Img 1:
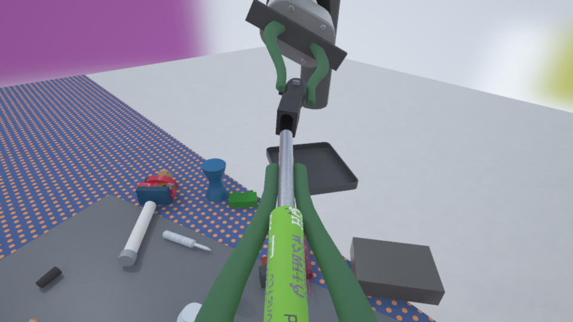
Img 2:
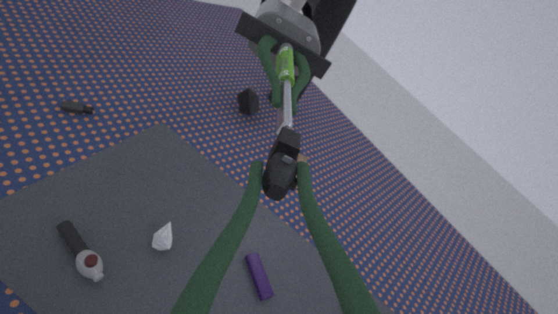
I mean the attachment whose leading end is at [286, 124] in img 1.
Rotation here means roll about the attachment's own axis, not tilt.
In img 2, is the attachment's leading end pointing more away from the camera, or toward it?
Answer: Away

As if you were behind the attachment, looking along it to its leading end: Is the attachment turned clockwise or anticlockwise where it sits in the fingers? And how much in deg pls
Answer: Clockwise, 23 degrees

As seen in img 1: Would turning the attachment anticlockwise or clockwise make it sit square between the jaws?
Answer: Clockwise

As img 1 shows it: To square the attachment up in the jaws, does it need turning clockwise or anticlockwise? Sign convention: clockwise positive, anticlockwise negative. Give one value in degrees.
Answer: 23
